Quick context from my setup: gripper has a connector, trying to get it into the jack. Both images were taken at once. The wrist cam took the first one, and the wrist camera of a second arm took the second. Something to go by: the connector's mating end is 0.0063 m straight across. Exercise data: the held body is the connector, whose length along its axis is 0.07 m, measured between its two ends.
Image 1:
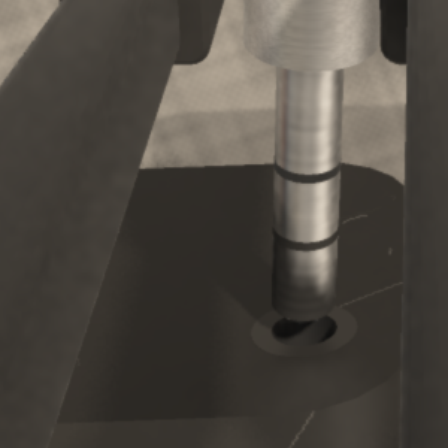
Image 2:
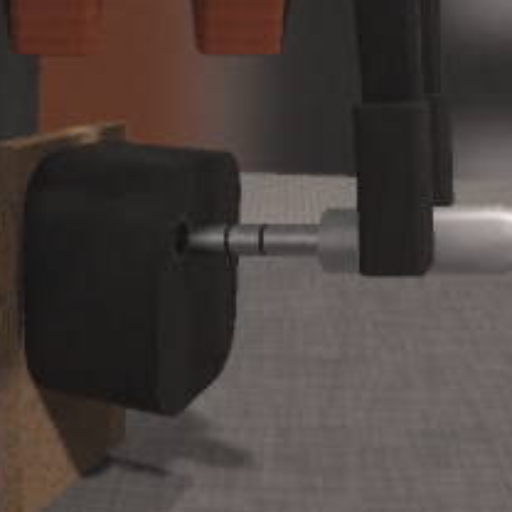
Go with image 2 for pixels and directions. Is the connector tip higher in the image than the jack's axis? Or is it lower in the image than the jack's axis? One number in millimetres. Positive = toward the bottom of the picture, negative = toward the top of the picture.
0

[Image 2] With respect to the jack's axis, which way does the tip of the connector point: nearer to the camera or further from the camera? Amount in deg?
Further, 7 degrees

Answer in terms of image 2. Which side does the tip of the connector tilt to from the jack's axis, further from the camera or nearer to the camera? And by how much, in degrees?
Further, 7 degrees

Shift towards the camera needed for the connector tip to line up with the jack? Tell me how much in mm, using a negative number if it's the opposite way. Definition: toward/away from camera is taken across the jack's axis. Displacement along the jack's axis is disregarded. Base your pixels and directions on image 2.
0

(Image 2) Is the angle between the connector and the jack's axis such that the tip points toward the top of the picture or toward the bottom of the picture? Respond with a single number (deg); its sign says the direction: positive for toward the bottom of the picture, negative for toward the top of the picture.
5

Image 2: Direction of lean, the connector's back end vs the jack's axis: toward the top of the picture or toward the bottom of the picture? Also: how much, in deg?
Up, 5 degrees

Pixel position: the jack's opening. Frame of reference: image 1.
[304, 329]

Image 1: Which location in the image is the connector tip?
[303, 309]

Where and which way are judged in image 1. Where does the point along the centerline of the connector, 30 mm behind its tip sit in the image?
[311, 39]

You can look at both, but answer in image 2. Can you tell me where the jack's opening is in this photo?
[181, 238]

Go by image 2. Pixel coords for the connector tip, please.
[191, 238]

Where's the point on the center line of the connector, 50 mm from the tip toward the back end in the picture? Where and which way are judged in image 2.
[430, 240]

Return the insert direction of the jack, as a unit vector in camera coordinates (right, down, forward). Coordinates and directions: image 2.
[-0.92, -0.05, 0.39]

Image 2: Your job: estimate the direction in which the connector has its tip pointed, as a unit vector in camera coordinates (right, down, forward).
[-0.88, 0.07, 0.48]

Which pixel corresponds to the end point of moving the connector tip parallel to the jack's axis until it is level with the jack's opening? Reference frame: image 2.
[181, 237]

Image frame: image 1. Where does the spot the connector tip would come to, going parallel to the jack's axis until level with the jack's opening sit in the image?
[304, 330]

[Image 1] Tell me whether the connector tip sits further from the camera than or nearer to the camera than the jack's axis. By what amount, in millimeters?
0 mm
